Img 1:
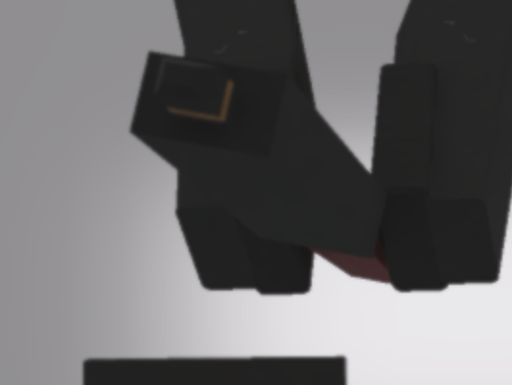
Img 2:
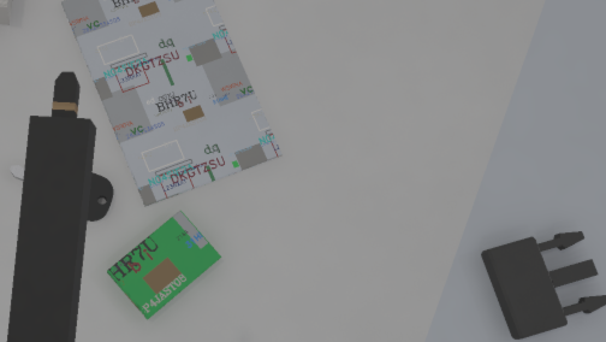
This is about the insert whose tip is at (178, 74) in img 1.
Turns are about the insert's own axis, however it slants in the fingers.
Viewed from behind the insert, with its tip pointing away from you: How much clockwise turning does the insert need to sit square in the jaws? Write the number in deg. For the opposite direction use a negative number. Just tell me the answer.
12
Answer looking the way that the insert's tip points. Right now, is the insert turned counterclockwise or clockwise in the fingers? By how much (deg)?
12° counterclockwise
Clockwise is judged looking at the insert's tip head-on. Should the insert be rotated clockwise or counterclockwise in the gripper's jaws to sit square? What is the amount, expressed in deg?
12° counterclockwise
